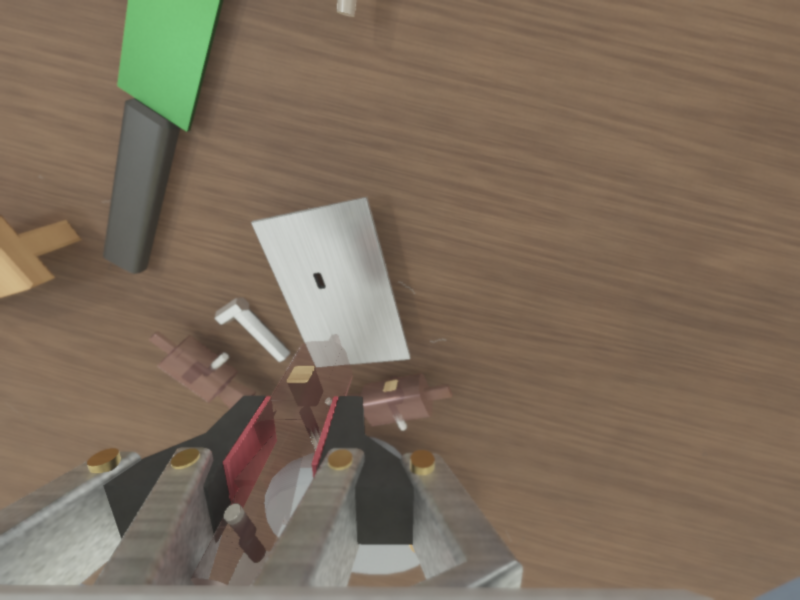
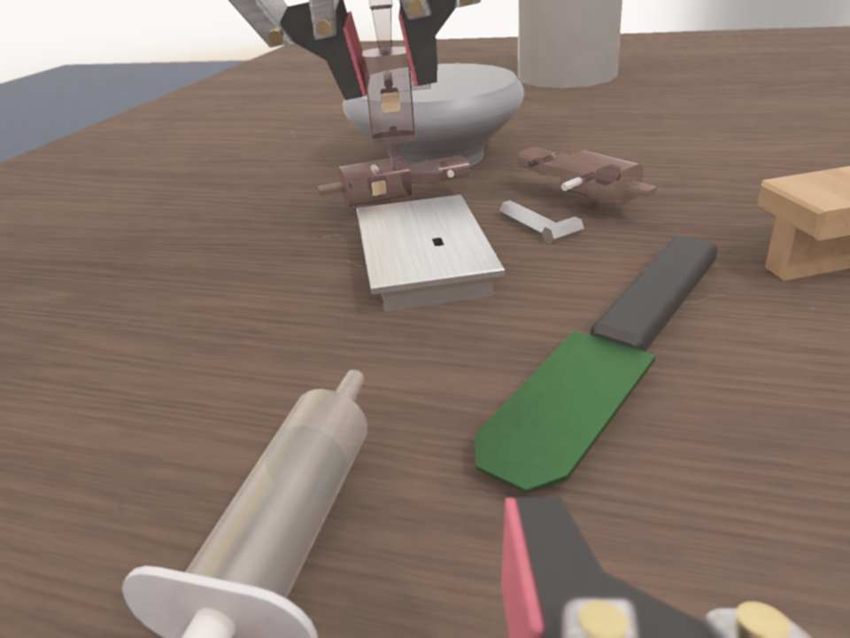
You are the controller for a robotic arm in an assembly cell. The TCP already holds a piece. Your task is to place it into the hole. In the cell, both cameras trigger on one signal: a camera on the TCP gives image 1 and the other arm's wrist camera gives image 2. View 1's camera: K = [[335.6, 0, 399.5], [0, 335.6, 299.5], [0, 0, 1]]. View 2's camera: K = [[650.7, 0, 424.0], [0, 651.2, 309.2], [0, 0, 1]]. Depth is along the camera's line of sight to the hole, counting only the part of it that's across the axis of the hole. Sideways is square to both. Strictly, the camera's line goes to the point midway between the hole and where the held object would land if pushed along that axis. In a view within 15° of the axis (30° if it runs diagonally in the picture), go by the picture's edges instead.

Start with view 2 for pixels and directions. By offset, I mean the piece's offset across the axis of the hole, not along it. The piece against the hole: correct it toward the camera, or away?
toward the camera
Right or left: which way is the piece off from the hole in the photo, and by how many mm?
Left, 12 mm
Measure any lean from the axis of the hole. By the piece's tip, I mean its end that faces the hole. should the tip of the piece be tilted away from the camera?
yes
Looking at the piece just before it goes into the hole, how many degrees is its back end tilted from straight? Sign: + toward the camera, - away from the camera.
-2°
